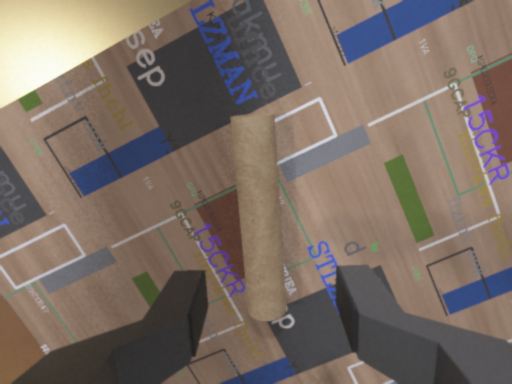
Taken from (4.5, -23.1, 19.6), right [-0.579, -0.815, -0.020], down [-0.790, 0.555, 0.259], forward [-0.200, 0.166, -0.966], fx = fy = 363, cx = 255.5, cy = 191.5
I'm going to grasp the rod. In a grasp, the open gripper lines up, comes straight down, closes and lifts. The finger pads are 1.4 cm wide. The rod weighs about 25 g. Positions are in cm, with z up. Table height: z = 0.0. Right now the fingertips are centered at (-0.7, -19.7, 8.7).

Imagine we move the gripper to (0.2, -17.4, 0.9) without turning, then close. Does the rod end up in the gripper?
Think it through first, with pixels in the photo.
Open fingertips: (185, 224) and (264, 222)
Their height above the table: 0.9 cm
Way in: a finger hits the rod at (264, 242).
Answer: No

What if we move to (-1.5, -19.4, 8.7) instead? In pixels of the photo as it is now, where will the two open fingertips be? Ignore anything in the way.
(212, 310) and (339, 306)

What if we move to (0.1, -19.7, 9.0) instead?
(190, 275) and (324, 271)

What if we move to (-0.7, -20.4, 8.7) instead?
(224, 277) and (354, 273)
